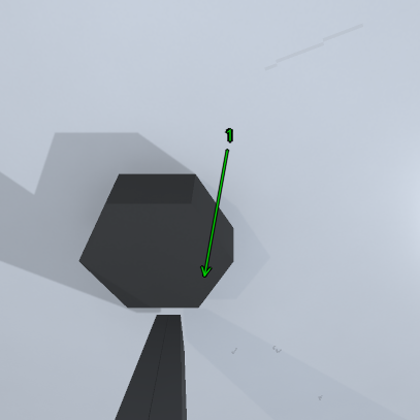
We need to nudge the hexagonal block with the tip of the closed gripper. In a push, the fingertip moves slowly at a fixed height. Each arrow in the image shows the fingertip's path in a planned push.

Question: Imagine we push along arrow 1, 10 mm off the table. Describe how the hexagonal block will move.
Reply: It slides, and turns clockwise by about 30° (seen from above).
